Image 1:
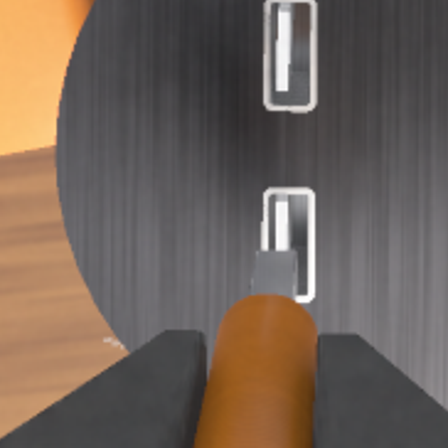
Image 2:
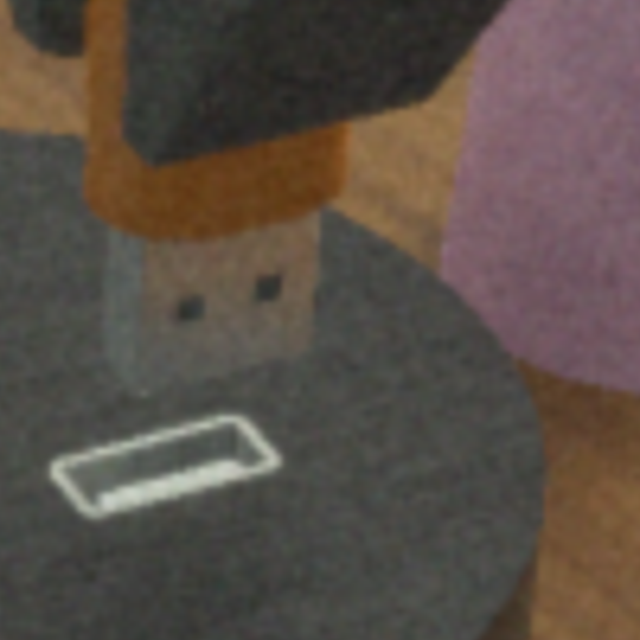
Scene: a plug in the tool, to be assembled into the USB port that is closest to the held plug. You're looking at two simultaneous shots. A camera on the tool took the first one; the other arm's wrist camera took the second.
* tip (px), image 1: [276, 301]
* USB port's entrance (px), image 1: [288, 245]
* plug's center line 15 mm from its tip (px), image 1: [265, 388]
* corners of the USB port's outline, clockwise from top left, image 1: [268, 193], [309, 194], [308, 296], [268, 295]
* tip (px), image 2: [207, 357]
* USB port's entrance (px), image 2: [164, 465]
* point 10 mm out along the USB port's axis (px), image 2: [169, 334]
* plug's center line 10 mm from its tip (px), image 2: [213, 220]
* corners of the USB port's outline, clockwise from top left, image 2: [58, 467], [234, 421], [270, 462], [92, 510]
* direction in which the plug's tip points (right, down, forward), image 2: [0.07, 0.83, 0.55]
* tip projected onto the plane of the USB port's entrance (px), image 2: [203, 464]
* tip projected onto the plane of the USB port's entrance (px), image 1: [280, 263]
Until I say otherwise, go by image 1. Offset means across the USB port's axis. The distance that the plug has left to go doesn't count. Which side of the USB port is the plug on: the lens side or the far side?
the far side
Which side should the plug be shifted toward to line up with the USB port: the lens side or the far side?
the lens side
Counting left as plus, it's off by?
0.7 mm
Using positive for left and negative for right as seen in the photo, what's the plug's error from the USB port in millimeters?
+0.7 mm
